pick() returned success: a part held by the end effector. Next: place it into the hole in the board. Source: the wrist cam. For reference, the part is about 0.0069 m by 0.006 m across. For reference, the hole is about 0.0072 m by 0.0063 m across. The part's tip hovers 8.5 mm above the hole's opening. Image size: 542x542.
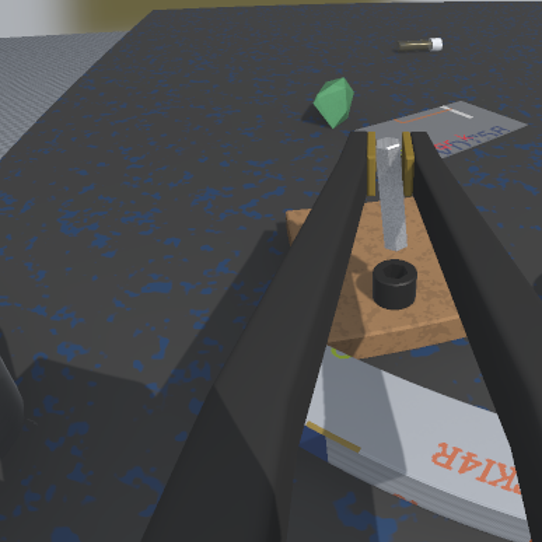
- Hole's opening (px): [395, 271]
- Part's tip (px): [395, 244]
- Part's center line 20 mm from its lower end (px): [390, 181]
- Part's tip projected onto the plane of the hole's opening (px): [394, 269]
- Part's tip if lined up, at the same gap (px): [396, 246]

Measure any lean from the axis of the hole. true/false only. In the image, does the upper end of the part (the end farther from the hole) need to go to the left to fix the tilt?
false

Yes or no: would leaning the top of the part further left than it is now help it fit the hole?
no

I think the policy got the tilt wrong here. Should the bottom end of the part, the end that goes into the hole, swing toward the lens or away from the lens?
toward

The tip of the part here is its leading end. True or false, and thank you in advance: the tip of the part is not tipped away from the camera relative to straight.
False

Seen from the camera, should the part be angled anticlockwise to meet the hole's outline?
Yes

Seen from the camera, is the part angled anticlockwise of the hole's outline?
No

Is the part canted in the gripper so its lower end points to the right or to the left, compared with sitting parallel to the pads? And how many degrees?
6° right
